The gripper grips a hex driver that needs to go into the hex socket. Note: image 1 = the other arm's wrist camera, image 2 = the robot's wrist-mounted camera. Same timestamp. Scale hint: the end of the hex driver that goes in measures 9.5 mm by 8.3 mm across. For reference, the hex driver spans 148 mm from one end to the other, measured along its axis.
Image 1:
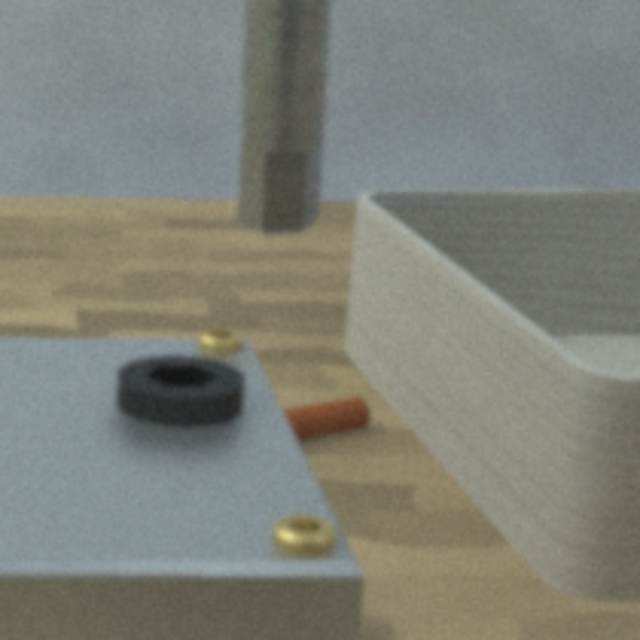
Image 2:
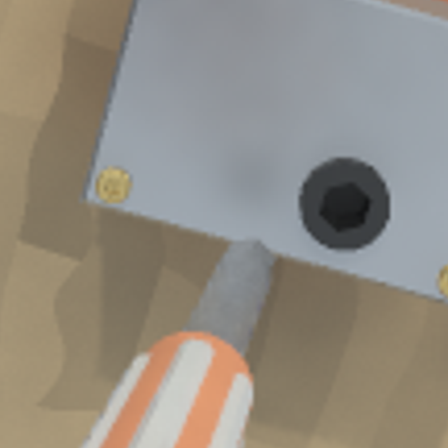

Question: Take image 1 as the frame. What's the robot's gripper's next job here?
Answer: Swing the hex driver's tail end 6° farther from the camera, pivoting on its tip. Twist it 3° counterclockwise, as seen from its tail end. Move the hex driver 11 mm left and 14 mm farther from the camera. Then slide it straight in.
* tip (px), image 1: (278, 224)
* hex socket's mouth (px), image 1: (181, 375)
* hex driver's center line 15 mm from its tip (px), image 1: (283, 98)
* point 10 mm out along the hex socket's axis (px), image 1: (184, 304)
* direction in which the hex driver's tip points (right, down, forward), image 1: [0.03, 0.91, 0.42]
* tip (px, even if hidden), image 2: (249, 261)
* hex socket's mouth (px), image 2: (345, 207)
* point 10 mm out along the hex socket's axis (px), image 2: (347, 220)
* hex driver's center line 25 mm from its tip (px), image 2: (235, 293)
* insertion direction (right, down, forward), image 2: [0.12, -0.34, 0.93]
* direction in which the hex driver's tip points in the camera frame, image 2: [0.20, -0.27, 0.94]
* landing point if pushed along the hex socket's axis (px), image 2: (250, 227)
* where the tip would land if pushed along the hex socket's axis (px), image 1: (264, 418)
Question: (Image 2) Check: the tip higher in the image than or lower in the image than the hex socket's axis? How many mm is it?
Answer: 5 mm lower
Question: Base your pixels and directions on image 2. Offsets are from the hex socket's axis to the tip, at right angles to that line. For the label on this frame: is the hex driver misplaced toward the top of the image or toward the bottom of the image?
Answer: Bottom
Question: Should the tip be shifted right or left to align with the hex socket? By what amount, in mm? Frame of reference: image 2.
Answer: 18 mm right
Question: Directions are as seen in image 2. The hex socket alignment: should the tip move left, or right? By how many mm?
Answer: 18 mm right
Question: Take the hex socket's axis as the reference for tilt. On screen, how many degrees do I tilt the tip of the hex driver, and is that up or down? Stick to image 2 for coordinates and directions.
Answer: 4°, up
